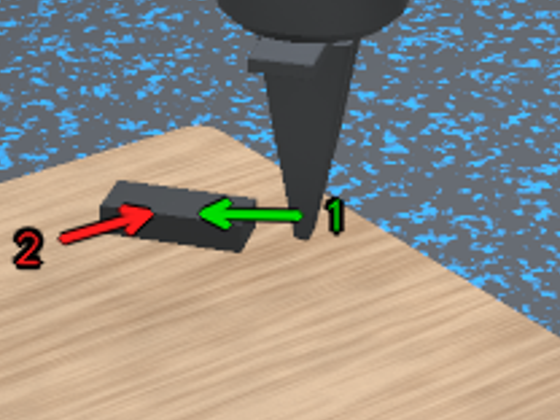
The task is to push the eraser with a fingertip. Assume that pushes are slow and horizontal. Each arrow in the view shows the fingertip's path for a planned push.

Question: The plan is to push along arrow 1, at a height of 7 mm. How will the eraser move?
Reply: It slides along with almost no turn.
